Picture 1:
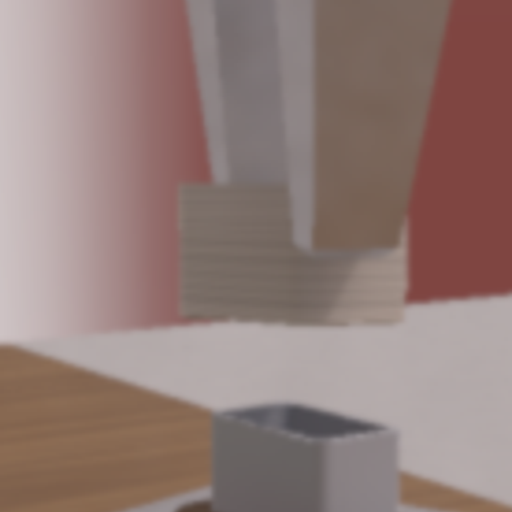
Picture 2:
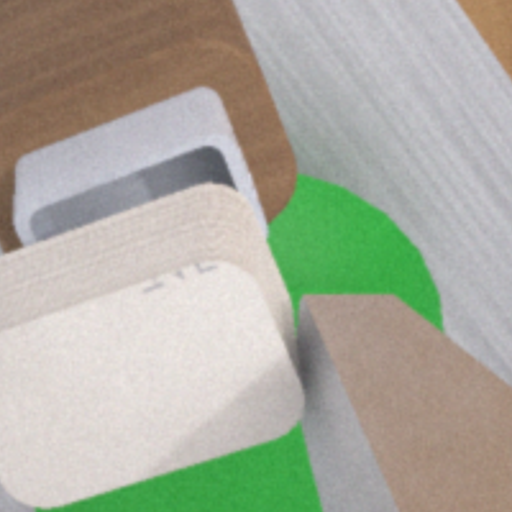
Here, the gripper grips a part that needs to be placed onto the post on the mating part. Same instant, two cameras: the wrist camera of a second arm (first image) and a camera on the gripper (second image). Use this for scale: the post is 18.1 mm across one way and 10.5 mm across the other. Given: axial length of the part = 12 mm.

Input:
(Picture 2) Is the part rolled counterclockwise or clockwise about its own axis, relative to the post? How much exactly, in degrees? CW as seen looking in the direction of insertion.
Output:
counterclockwise, 1°

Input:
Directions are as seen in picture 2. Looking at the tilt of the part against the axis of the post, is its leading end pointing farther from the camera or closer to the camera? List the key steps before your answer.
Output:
If it were straight, the part would be seen about 30° from end-on
It's seen about 28° from end-on
Its tail end leans 30 - 28 = 2° closer to the camera, so its leading end points farther from the camera
So: farther

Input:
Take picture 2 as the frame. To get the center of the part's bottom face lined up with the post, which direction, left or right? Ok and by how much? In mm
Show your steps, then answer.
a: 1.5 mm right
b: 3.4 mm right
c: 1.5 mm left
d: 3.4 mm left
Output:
Leading end at [131, 299], post at [141, 227]
Gap along the axis ≈ 9.5 mm
Pushed straight on, it lands at [124, 240]
Its miss has a component of 18.8 px left
Scale that way ≈ 12.89 px/mm
Offset = 18.8 / 12.89 = 1.5 mm
So: a

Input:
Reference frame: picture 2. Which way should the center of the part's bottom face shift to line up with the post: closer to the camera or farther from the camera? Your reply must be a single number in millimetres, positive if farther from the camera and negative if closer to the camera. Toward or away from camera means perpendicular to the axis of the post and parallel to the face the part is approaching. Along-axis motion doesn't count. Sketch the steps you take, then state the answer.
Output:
Picture 2: leading end at [131, 299], post at [141, 227]
Picture 1: leading end at [290, 319], post at [304, 420]
Let g be the gap along the axis, d the offset away from picture 2's camera, and s the offset to the right in picture 2
s ≈ -1.5 mm
In picture 2 it looks 5.1 mm out along the axis: 0.45 g + 0.89 d + 0.01 s = 5.1
In picture 1 it looks 9.4 mm out along the axis: 0.98 g - 0.08 d - 0.18 s = 9.4
Solving: g = 9.4 mm, d = 1.0 mm
So: -1.0

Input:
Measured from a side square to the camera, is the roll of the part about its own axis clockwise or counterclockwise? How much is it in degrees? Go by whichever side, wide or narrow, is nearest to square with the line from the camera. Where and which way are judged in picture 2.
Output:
counterclockwise, 26°

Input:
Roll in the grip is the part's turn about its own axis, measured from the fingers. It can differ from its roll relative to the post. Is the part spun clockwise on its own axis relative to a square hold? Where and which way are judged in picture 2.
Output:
no

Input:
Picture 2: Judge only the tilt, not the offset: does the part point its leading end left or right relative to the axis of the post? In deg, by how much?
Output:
right, 5°

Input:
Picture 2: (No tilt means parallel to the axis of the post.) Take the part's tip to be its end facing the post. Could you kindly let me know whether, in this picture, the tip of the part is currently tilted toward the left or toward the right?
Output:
The tip is tilted toward the right.
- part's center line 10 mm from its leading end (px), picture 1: [291, 210]
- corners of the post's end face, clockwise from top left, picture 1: [204, 412], [288, 399], [407, 429], [321, 443]
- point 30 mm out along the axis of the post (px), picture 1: [308, 93]
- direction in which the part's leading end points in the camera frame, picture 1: [-0.01, 0.96, 0.27]
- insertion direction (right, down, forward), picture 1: [-0.01, 0.93, 0.37]
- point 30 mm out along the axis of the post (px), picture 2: [176, 454]
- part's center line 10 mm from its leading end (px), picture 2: [126, 371]
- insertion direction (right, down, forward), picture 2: [0.00, -0.42, 0.91]
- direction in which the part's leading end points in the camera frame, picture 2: [0.10, -0.39, 0.91]
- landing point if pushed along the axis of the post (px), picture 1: [289, 418]

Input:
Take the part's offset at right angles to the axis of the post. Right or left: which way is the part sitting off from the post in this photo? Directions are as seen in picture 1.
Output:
left

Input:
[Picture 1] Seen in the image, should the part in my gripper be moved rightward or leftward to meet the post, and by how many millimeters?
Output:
Rightward, 1.4 mm
